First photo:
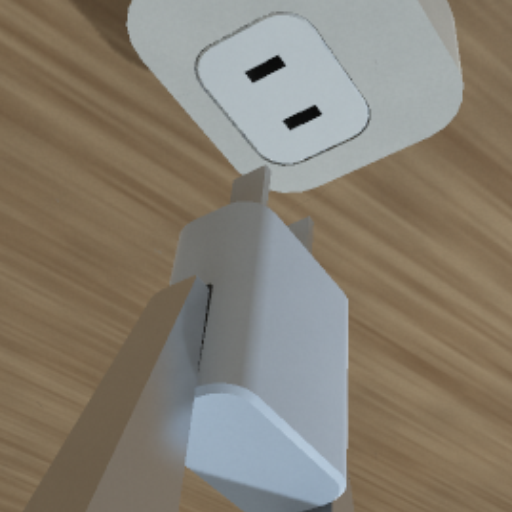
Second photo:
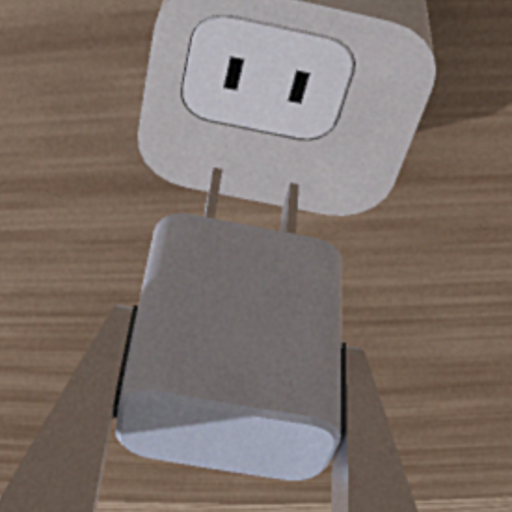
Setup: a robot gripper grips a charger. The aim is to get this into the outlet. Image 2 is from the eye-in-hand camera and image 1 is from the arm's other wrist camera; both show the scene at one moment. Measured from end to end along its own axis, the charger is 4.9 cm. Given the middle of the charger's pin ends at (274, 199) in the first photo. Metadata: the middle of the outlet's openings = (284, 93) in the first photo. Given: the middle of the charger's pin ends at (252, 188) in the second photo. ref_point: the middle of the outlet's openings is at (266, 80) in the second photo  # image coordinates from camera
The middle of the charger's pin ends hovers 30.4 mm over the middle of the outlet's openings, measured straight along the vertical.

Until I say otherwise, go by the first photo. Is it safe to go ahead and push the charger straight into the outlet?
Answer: Yes. It's lined up and straight, so guide it straight in.
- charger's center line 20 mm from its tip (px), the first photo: (265, 289)
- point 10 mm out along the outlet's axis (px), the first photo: (280, 125)
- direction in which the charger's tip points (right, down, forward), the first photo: [-0.01, -0.67, 0.75]
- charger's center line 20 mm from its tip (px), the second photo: (242, 277)
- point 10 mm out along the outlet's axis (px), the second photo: (262, 111)
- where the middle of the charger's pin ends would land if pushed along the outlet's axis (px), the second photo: (265, 82)
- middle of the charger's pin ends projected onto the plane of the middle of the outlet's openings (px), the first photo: (286, 93)
